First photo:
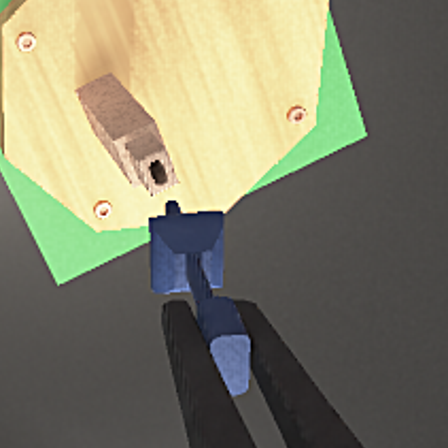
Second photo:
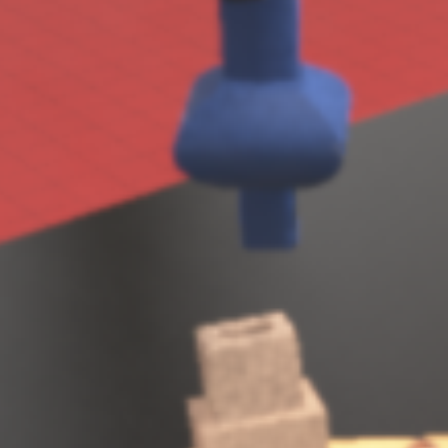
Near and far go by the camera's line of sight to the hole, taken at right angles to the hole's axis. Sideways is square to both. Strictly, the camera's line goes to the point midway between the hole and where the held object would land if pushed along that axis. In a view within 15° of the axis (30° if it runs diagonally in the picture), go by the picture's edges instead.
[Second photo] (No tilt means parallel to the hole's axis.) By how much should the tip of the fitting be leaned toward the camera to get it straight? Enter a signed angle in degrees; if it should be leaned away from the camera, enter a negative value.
10°

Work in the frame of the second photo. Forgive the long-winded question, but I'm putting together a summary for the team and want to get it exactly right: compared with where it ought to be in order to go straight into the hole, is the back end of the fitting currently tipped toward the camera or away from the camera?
Toward

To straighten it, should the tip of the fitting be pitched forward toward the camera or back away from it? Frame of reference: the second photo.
The tip should be pitched forward toward the camera.

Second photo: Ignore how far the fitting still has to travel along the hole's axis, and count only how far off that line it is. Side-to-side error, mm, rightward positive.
4 mm

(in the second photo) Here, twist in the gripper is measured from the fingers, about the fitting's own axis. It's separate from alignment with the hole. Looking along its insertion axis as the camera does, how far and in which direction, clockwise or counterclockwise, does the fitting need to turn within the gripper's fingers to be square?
It needs to turn 7° clockwise in the fingers.

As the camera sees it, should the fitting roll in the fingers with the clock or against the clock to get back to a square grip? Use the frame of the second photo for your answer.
with the clock

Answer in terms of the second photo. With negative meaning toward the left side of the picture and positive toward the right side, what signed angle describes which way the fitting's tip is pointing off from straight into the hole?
-4°

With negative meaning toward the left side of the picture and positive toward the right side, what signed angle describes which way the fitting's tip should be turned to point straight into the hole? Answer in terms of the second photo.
+4°

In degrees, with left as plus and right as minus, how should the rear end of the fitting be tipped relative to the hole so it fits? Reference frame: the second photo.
+4°

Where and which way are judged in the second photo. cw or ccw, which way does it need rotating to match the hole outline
ccw

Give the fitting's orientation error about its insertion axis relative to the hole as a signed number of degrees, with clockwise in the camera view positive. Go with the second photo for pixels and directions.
17°

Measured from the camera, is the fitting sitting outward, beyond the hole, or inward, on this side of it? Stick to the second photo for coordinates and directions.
Inward

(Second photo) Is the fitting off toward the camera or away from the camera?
toward the camera

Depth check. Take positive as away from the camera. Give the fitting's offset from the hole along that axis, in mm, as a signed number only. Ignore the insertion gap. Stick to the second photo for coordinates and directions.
-2
